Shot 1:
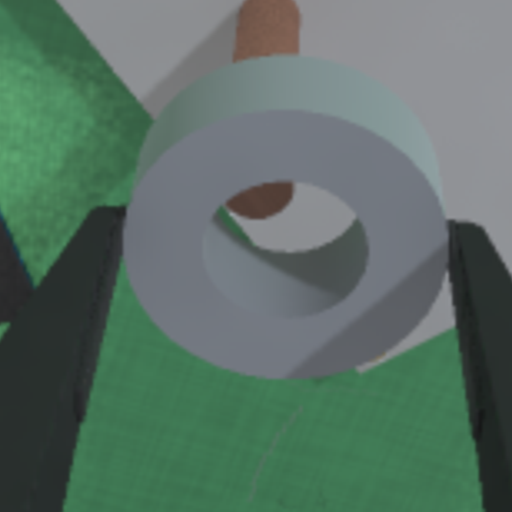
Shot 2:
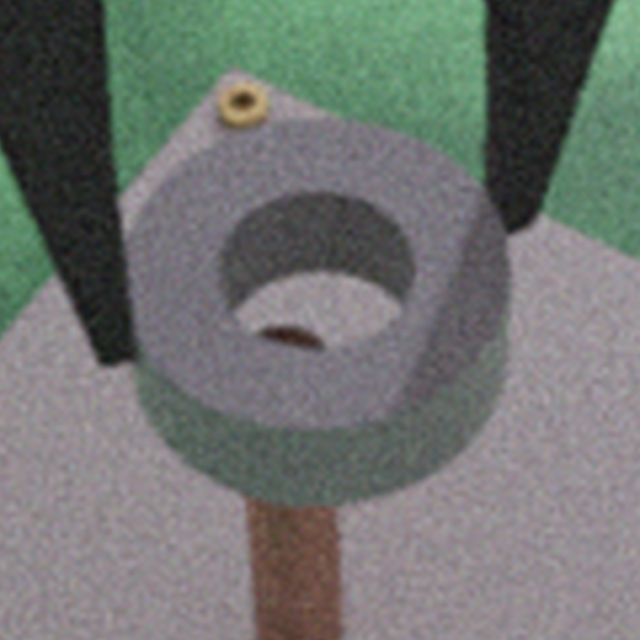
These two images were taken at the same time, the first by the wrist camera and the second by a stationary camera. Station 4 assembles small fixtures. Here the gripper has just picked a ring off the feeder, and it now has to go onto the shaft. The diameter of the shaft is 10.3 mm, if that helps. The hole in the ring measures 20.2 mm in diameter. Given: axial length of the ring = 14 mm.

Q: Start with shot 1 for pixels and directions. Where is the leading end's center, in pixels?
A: (287, 188)

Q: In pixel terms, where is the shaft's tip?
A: (255, 186)

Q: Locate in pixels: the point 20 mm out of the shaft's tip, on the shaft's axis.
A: (247, 279)

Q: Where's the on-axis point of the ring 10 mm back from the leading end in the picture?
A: (286, 232)

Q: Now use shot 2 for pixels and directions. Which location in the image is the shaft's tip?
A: (282, 364)

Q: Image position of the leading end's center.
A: (319, 350)

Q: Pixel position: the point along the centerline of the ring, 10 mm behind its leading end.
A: (317, 292)

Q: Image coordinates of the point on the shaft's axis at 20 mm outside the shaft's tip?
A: (274, 247)

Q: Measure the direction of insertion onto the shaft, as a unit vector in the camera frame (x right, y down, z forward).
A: [0.02, 0.64, 0.77]

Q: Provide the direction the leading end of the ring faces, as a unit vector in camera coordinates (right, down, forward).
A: [0.02, 0.64, 0.77]

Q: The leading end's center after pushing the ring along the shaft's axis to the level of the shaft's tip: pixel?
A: (320, 351)

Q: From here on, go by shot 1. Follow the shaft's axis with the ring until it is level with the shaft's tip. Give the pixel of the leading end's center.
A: (287, 187)

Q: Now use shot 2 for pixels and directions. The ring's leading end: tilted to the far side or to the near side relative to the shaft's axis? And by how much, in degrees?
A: 0°
